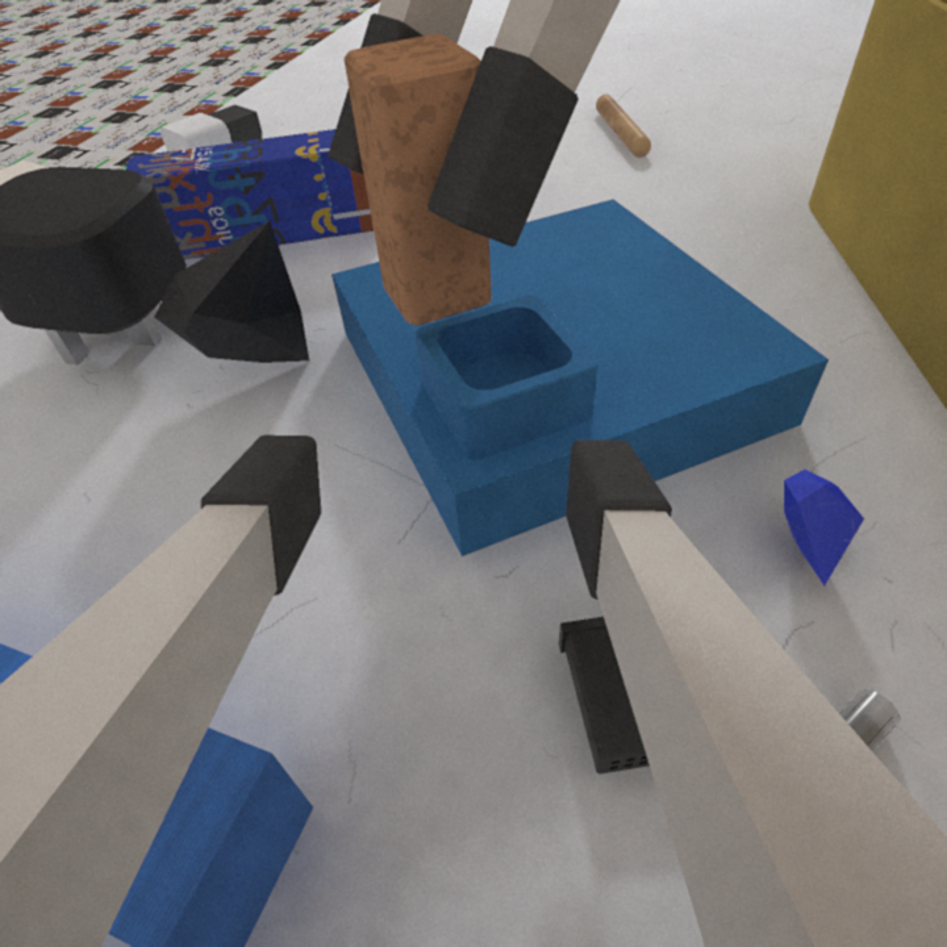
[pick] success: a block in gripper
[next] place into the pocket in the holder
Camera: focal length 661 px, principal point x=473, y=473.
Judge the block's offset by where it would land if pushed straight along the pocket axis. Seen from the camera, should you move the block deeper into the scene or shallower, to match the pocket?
Shallower

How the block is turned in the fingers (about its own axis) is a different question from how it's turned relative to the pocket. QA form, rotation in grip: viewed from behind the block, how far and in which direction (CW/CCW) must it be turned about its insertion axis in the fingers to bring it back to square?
16° CCW

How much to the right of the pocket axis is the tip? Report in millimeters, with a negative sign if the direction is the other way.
-13.0

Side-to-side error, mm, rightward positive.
-13.0 mm
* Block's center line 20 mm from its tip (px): x=426, y=201
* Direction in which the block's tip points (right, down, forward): [0.05, 0.67, 0.74]
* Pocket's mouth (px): x=503, y=345
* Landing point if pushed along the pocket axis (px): x=439, y=320
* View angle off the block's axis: 58°

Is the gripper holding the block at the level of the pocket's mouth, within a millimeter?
No
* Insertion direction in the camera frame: [0.05, 0.67, 0.74]

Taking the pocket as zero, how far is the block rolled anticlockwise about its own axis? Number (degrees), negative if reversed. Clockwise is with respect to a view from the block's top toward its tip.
+1
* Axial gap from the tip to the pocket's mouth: 6.4 mm
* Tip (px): x=436, y=294
